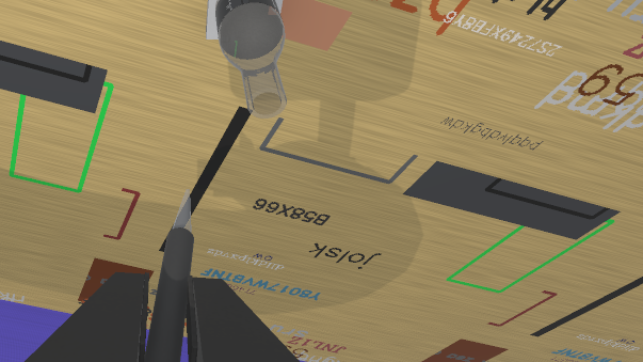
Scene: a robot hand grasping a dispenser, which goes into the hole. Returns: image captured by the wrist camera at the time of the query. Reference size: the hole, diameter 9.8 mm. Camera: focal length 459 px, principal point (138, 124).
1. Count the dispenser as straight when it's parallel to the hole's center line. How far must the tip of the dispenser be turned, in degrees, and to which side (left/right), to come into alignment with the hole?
3.8 degrees, left

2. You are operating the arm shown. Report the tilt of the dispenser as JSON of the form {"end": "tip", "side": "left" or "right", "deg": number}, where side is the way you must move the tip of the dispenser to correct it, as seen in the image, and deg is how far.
{"end": "tip", "side": "left", "deg": 3.8}

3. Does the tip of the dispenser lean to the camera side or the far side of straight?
It leans to the far side, by 13.6°.

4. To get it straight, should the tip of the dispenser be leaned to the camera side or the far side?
Lean it 13.6° to the camera side.

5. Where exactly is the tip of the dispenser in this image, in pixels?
(187, 190)

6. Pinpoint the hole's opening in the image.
(266, 103)

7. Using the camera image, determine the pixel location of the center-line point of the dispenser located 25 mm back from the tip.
(178, 250)

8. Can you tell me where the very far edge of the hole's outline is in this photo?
(267, 114)

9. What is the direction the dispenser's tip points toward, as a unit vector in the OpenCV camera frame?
[0.18, -0.46, 0.87]

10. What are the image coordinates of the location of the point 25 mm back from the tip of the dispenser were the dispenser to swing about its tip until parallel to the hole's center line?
(189, 266)

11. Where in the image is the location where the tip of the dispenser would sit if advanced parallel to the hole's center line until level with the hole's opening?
(186, 109)
